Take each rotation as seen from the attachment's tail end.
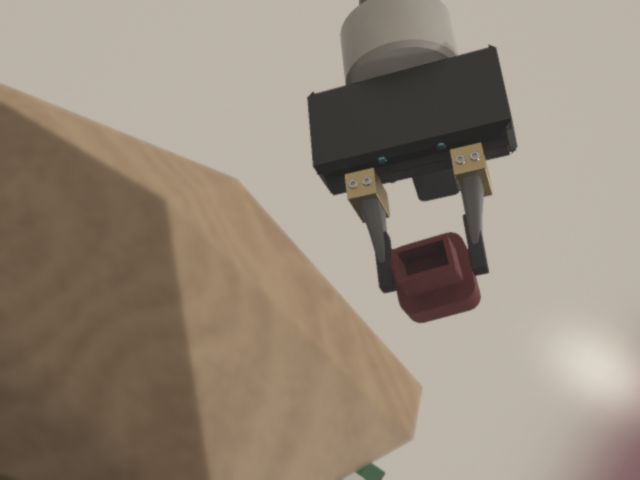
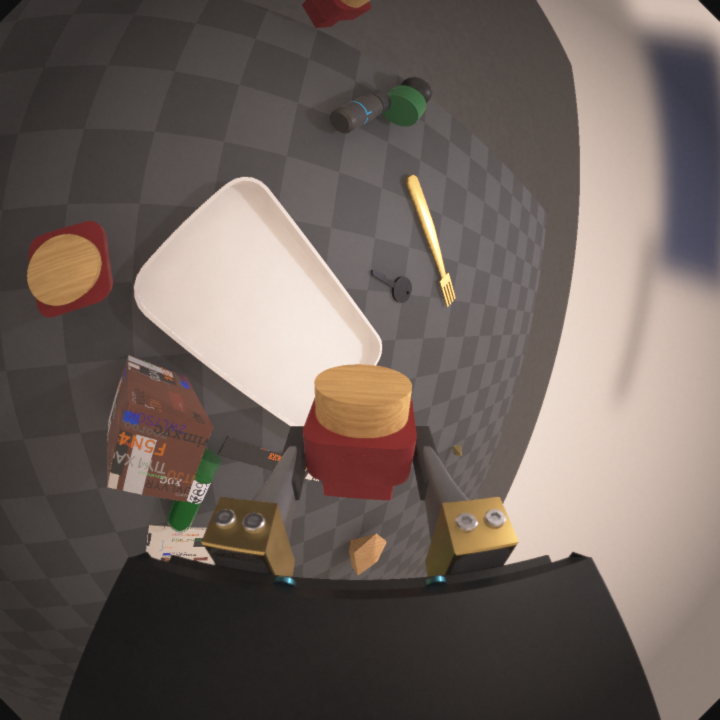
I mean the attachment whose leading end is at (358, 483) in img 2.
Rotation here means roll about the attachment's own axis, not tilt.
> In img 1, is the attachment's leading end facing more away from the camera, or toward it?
Toward
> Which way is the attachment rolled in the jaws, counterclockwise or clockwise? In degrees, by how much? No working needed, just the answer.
4.3° clockwise
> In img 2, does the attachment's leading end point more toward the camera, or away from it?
Away
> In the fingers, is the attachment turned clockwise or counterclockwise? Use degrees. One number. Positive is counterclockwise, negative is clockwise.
-4.3
